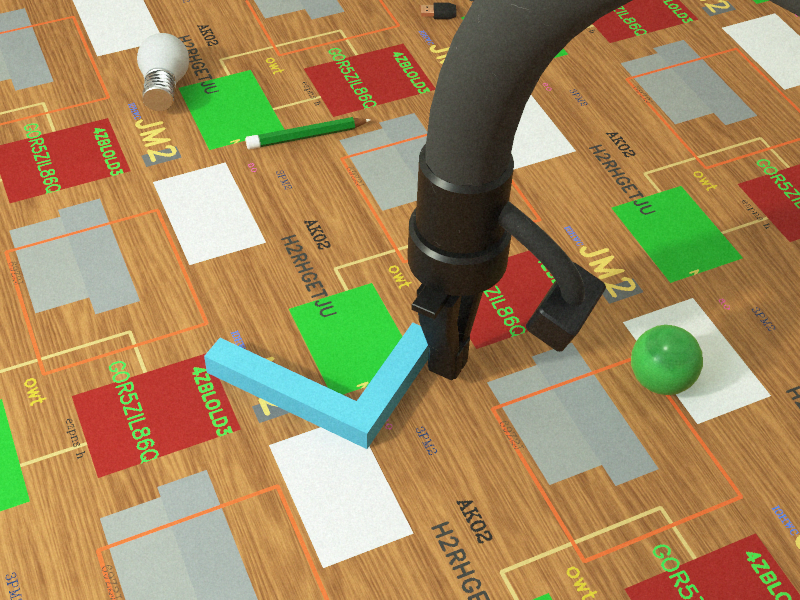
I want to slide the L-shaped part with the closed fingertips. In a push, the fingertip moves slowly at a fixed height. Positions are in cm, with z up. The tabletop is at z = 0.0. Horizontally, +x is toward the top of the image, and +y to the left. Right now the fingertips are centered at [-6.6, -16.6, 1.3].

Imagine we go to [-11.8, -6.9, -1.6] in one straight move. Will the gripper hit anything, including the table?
Yes
